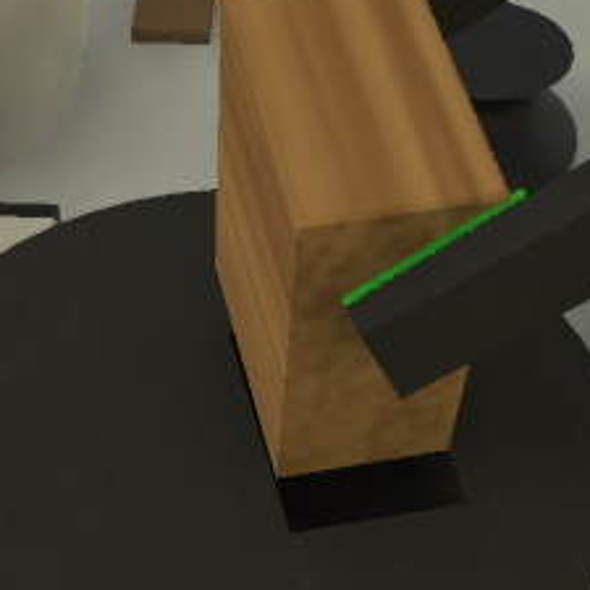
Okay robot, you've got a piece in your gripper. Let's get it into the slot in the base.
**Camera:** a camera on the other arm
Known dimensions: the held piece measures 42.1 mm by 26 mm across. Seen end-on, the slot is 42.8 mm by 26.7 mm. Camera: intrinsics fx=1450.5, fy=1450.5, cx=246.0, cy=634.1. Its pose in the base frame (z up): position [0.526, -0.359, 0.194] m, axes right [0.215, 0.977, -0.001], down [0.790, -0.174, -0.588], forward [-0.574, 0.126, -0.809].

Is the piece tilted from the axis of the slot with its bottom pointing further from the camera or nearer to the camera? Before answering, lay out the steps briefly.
If it were straight, the piece would be seen about 47° from end-on
It's seen about 40° from end-on
Its rear end leans 47 - 40 = 7° nearer to the camera, so its bottom points further from the camera
Answer: further

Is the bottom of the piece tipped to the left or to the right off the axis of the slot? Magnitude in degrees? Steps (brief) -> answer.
Bottom at (327, 356)
50 mm back along its center line: (359, 91)
If it were straight, that would be at (344, 61)
The difference has a component of 17.1 px to the right
At about 8.02 px/mm, that's 17.1 / 8.02 = 2.1 mm
Its rear end leans asin(2.1 / 50) = 2° that way, so its bottom points to the left
Answer: 2° left

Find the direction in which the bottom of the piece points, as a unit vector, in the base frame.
[-0.12, -0.01, -0.99]

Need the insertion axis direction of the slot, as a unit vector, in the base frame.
[0.00, 0.00, -1.00]

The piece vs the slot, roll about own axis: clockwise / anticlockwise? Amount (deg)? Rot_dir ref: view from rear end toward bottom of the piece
0°

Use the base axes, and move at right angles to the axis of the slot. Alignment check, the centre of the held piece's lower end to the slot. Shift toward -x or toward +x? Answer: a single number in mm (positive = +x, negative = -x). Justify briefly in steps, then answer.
Move to the right ≈ 3.0 mm, along [0.30, 0.96, 0.00]
Move further from the camera ≈ -7.3 mm, along [-0.96, 0.30, 0.00]
x: 3.0 × 0.3 + -7.3 × -0.96 = 7.9 mm
Answer: +7.9

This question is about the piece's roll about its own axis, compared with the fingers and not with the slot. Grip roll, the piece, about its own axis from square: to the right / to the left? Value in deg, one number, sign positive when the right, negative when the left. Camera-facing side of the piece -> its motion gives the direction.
-4

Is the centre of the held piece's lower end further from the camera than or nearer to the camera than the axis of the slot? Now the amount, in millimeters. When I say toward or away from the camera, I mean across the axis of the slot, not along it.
7.3 mm further

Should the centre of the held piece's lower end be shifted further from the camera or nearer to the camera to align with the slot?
nearer

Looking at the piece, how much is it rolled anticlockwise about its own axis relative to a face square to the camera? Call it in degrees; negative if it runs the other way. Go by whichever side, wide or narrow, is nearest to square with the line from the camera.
+20
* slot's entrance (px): (342, 414)
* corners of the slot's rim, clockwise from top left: (228, 333), (388, 309), (468, 503), (290, 533)
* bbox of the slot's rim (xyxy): [228, 309, 468, 533]
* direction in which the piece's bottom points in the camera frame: [-0.03, 0.49, 0.87]
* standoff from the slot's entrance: 4.9 mm
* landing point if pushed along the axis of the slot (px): (325, 379)
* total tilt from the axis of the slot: 7°
